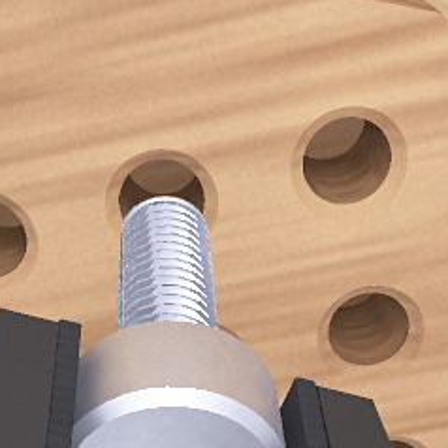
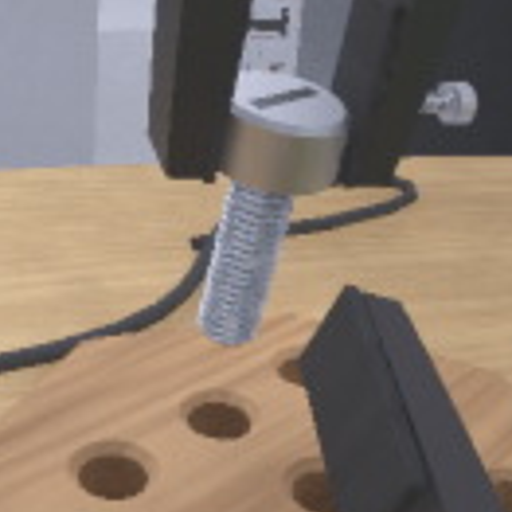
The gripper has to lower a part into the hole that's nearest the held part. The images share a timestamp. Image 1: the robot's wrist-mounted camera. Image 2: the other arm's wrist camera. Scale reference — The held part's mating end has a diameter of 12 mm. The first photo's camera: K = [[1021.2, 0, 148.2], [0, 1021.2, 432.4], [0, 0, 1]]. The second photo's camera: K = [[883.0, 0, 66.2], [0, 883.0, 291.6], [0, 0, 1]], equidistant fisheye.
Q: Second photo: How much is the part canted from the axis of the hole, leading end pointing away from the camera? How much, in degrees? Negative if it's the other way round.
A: 7
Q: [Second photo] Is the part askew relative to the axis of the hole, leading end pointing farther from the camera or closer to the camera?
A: Farther
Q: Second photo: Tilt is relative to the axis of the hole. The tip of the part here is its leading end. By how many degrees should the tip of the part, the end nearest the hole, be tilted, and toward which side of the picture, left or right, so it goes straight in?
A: 6° to the right
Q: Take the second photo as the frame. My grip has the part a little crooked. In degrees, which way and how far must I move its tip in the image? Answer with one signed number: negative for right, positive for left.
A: -6°
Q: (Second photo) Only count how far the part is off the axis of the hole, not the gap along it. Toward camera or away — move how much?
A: 2.2 mm toward the camera.
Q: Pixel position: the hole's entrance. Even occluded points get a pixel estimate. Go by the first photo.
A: (161, 205)
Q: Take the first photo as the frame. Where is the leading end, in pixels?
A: (164, 234)
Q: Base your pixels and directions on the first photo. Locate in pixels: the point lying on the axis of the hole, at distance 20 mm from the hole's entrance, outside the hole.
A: (160, 255)
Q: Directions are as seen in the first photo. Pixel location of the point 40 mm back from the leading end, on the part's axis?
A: (169, 430)
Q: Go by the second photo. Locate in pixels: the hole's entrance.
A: (220, 413)
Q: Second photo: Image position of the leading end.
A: (226, 327)
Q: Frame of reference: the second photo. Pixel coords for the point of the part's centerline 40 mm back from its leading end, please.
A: (274, 143)
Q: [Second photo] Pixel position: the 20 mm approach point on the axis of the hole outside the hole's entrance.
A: (232, 328)
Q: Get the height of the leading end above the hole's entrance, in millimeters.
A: 18.8 mm
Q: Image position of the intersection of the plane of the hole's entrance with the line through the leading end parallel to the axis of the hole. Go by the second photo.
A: (216, 406)
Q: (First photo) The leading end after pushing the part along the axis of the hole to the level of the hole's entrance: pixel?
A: (165, 190)
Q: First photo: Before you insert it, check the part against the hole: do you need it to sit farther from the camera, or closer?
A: Farther
